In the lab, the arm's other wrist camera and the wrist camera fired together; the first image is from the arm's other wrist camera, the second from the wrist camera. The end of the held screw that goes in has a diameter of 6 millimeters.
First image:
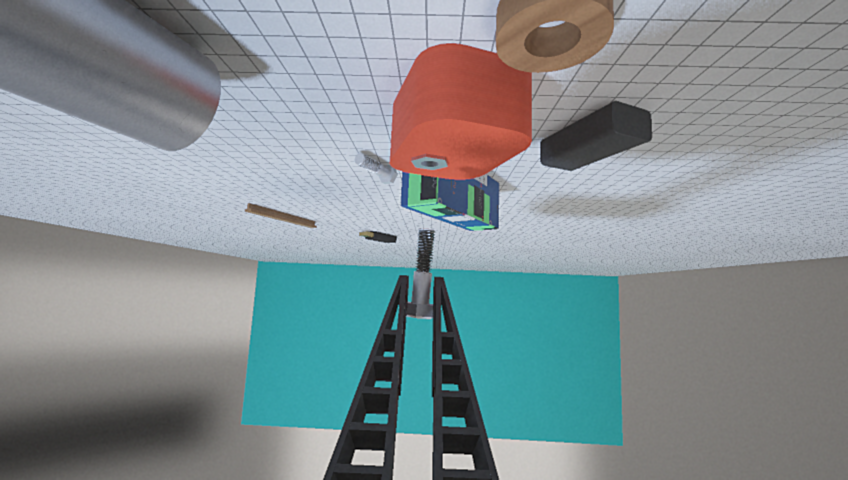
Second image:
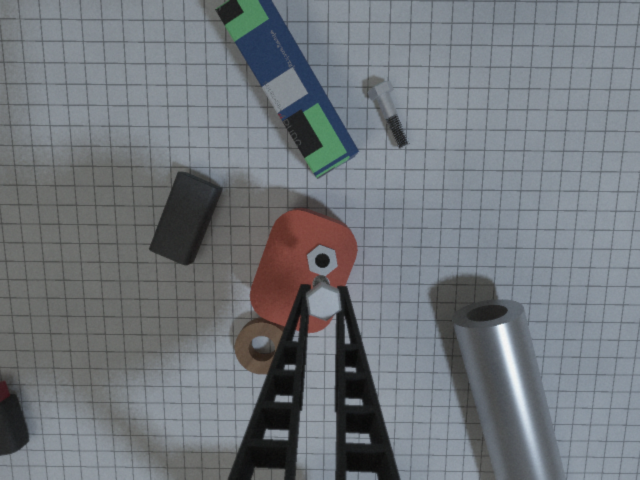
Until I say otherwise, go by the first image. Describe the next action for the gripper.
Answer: Swing the held screw's back end 3° to the right, pivoting on its tip. Shift the held screw 4 mm further from the camera. Then push it straight in.
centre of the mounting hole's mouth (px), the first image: (429, 163)
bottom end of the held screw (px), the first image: (426, 229)
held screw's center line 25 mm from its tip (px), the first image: (419, 306)
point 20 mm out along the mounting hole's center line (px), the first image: (427, 220)
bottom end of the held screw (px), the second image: (320, 282)
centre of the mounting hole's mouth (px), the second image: (322, 260)
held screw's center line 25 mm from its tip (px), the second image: (323, 300)
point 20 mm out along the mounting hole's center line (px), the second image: (321, 270)
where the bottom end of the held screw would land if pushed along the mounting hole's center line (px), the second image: (322, 269)
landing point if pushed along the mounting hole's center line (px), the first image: (429, 160)
